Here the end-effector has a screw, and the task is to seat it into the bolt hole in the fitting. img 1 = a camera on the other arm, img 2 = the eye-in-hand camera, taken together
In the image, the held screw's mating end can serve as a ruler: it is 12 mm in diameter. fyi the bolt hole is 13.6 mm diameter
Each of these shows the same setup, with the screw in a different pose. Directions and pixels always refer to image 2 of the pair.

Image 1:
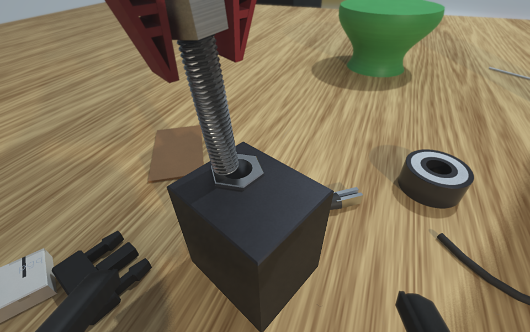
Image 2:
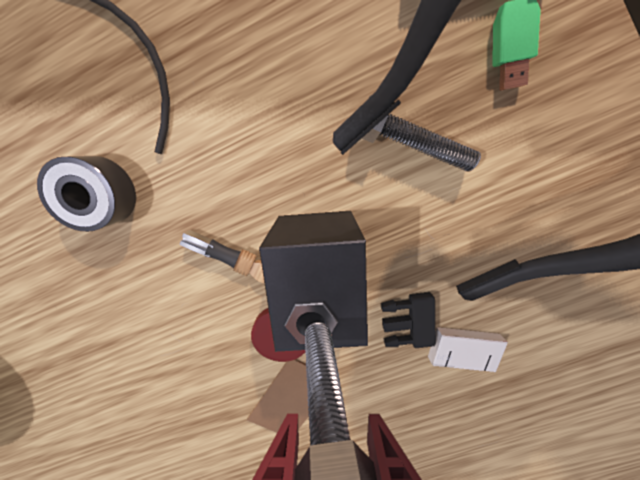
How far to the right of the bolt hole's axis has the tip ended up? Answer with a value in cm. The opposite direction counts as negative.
+0.3

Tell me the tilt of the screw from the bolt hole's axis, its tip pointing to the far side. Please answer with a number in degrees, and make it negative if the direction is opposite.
0

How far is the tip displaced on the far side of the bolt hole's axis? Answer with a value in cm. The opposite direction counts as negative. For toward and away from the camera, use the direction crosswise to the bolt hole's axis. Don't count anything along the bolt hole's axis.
+0.4

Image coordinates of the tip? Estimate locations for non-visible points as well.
[317, 332]

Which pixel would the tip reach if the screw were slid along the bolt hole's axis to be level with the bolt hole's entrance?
[317, 332]

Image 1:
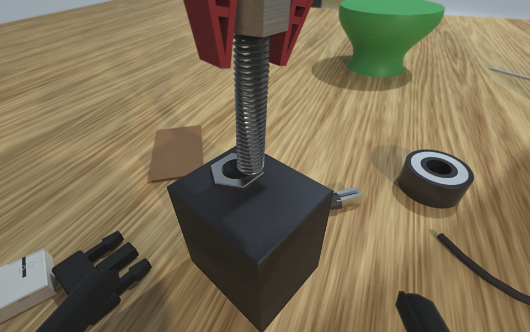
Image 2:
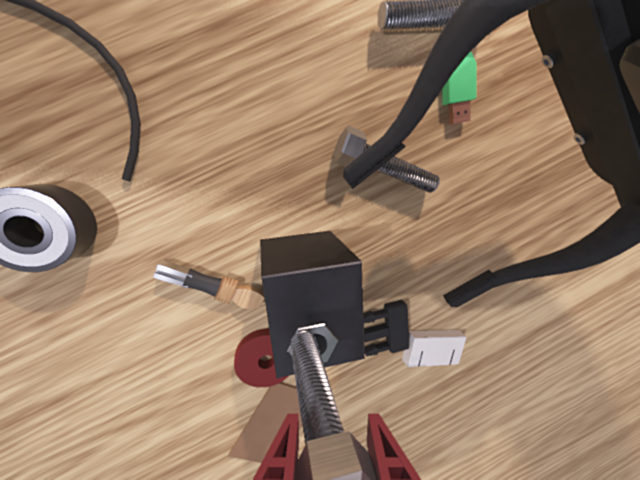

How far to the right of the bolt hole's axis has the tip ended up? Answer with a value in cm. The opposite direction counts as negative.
-0.4

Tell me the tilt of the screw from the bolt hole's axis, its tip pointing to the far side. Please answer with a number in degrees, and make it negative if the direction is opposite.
+4

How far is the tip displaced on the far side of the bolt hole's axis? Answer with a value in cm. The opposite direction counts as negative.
-0.4

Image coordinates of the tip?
[303, 342]

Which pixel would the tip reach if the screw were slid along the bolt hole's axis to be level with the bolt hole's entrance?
[302, 341]
